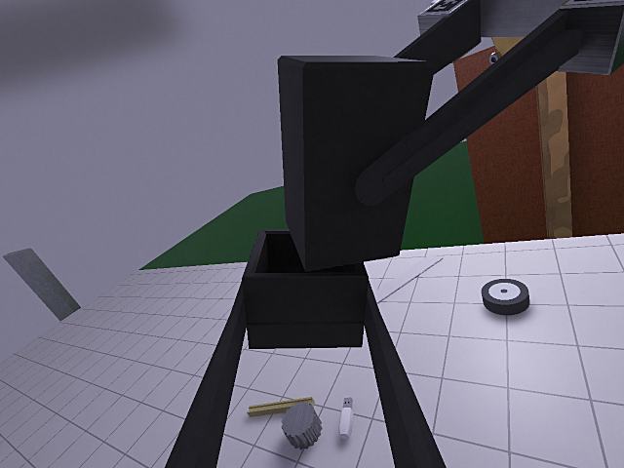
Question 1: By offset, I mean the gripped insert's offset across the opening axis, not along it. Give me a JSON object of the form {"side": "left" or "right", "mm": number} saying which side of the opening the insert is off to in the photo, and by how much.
{"side": "right", "mm": 12}
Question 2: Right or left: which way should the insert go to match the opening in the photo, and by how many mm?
Left, 12 mm
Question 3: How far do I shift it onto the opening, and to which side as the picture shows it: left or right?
12 mm to the left
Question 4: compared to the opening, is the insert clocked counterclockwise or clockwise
counterclockwise
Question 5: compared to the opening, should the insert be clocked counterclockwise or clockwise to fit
clockwise
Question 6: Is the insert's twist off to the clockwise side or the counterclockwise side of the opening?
counterclockwise
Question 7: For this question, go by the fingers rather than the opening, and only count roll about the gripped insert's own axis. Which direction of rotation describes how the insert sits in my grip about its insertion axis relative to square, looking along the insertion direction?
Clockwise
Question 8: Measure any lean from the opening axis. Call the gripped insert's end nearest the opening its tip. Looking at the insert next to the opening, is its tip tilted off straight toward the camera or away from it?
Its tip is tilted off away from the camera.
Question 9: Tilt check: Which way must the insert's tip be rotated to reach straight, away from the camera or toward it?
The tip must be rotated 9° toward the camera.
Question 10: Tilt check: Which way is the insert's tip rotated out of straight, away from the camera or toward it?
The tip is rotated 9° away from the camera.
